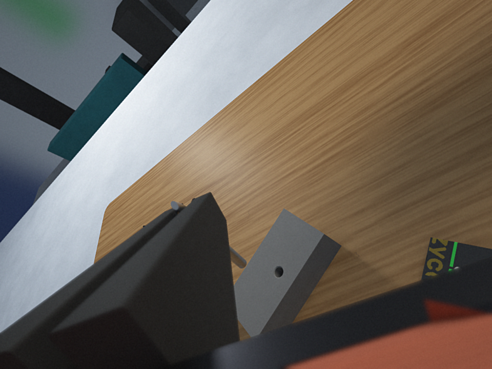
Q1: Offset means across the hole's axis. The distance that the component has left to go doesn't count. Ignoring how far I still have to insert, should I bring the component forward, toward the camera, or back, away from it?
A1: I should bring it back.
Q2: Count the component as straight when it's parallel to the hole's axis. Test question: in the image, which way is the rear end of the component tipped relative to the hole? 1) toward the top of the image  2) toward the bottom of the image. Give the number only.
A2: 1
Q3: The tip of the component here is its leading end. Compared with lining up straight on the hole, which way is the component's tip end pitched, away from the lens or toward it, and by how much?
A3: Away from the lens, 15°
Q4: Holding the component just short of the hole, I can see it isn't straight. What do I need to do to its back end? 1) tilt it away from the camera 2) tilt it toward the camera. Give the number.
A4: 1
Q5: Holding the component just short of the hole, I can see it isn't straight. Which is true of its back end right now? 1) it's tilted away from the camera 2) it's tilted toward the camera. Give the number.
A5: 2
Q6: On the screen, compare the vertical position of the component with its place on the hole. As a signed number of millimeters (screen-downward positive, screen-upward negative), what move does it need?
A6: -2.8 mm
